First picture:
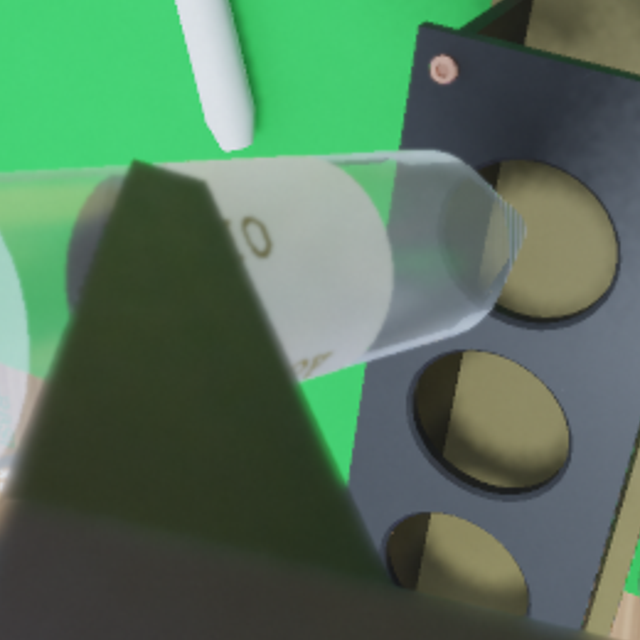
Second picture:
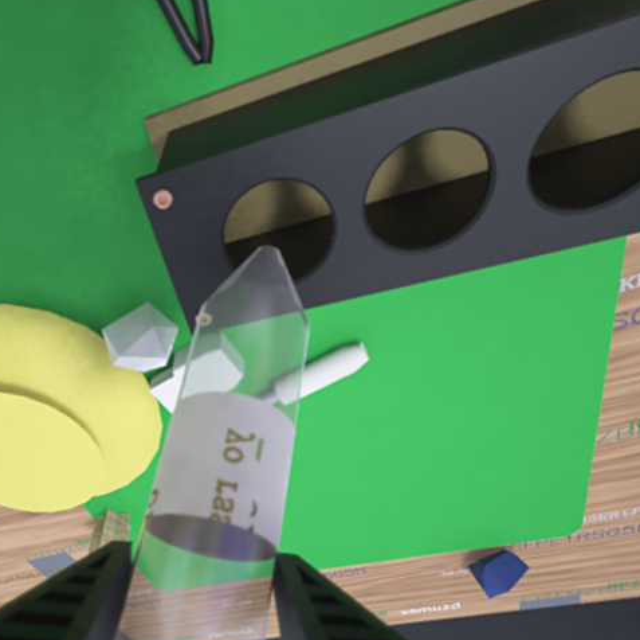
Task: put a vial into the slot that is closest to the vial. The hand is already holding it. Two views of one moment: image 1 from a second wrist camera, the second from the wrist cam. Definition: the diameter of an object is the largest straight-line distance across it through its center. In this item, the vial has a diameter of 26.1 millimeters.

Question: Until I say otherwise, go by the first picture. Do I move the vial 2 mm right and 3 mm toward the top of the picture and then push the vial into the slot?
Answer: No. That move goes the wrong way. Swing the vial's rear end 12° right and 15° toward the bottom of the picture, pivoting on its tip. Move the vial 2 mm right and 3 mm toward the bottom of the picture. Then guide it straight in.
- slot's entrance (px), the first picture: (525, 245)
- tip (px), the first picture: (507, 229)
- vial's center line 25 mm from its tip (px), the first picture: (418, 245)
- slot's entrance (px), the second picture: (277, 237)
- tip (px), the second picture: (267, 255)
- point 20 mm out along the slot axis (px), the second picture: (282, 276)
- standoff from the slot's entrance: 3 mm
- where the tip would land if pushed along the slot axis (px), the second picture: (267, 250)
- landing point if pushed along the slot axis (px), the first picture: (513, 222)
